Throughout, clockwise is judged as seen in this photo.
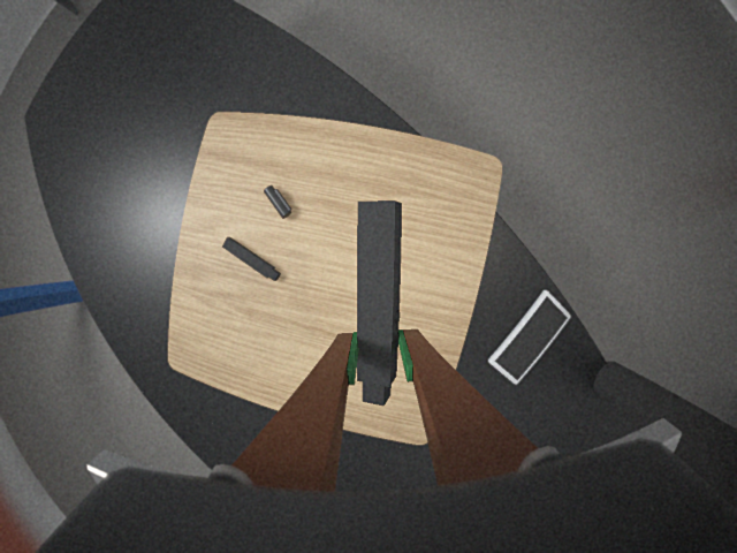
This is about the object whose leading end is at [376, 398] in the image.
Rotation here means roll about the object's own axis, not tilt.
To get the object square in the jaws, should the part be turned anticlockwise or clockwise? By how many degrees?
anticlockwise, 20°
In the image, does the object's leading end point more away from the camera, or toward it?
away
